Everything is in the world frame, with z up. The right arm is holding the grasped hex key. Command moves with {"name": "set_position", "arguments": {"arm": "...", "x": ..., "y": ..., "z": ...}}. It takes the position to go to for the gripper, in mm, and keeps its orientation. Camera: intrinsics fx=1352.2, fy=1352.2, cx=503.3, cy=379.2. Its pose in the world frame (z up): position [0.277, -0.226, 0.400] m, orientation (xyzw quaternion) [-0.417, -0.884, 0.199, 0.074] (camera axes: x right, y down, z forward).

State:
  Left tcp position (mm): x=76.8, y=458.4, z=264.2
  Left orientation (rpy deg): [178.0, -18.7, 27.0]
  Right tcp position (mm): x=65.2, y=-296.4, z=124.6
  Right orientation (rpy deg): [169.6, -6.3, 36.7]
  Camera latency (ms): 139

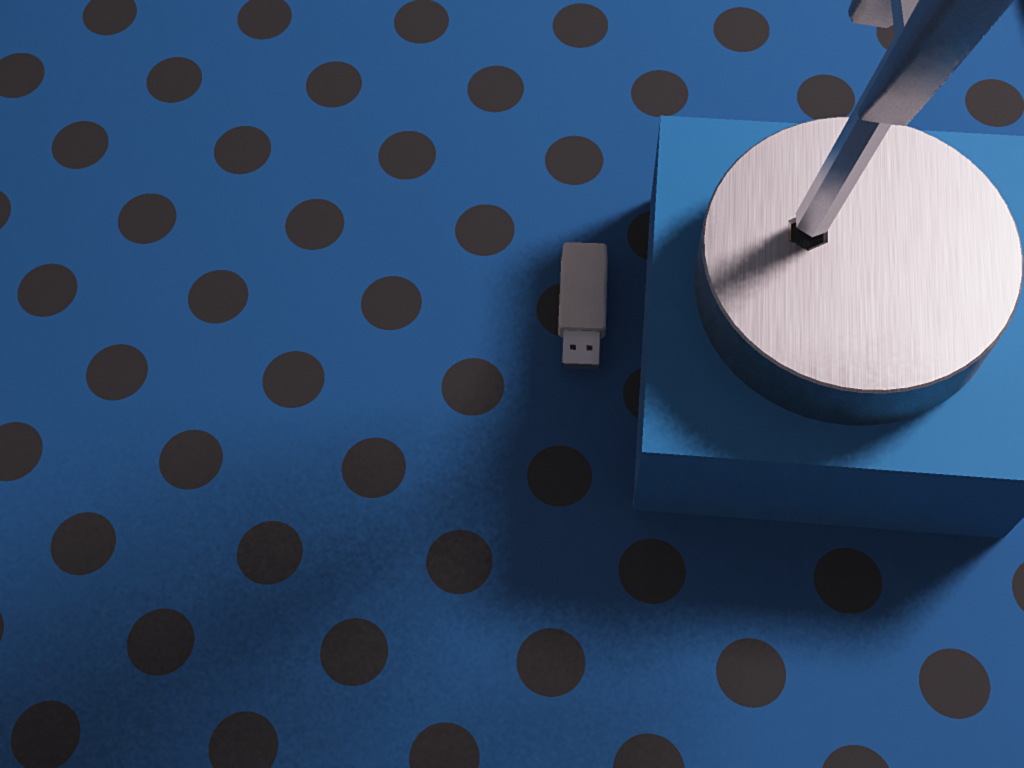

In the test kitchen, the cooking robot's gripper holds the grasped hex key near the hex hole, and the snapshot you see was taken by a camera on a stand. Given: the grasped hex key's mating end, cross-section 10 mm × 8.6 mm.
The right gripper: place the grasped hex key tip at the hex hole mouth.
{"name": "set_position", "arguments": {"arm": "right", "x": 65.2, "y": -296.4, "z": 120.5}}
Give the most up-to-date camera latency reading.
139 ms
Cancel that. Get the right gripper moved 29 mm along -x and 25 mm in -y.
{"name": "set_position", "arguments": {"arm": "right", "x": 36.2, "y": -321.4, "z": 124.6}}
